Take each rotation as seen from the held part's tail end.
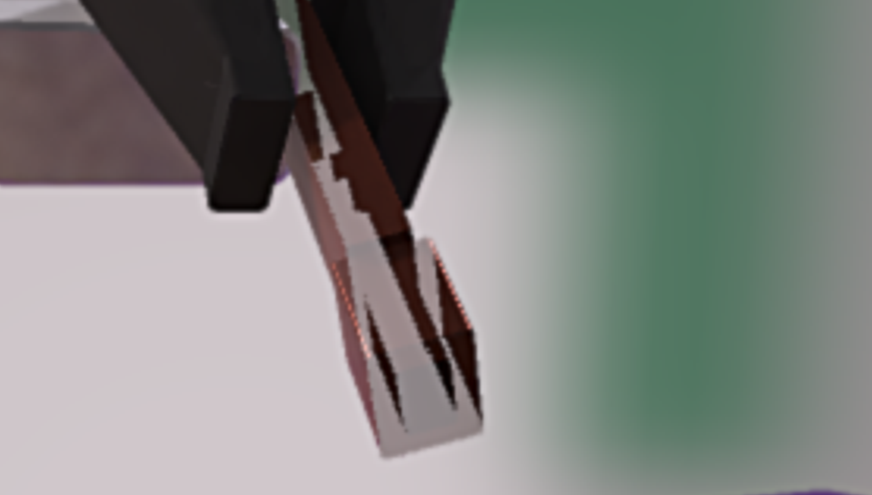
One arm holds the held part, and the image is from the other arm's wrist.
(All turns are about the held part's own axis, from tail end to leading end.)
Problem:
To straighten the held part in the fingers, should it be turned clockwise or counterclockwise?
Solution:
Counterclockwise

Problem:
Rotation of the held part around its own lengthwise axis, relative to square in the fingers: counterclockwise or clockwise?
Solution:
Clockwise
